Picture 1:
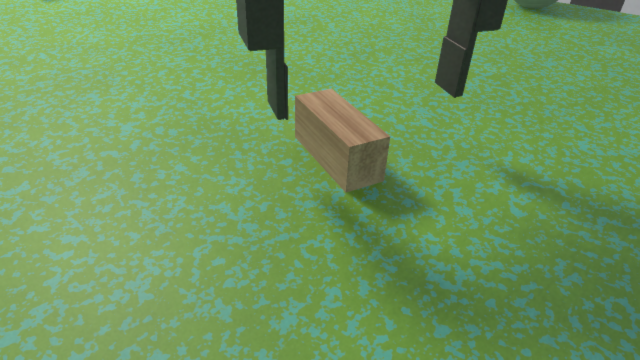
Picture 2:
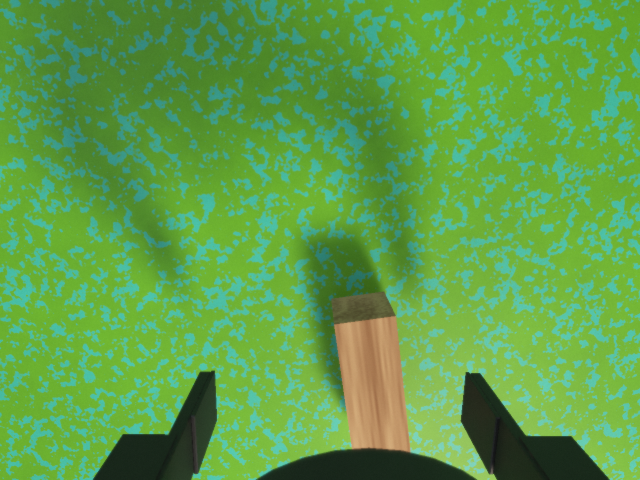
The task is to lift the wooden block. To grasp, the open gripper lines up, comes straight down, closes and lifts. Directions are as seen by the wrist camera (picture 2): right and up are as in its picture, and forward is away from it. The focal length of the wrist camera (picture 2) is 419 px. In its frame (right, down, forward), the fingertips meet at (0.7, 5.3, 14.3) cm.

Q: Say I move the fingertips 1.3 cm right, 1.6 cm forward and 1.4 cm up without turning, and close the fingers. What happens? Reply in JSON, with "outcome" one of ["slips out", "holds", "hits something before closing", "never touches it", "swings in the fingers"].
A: {"outcome": "holds"}
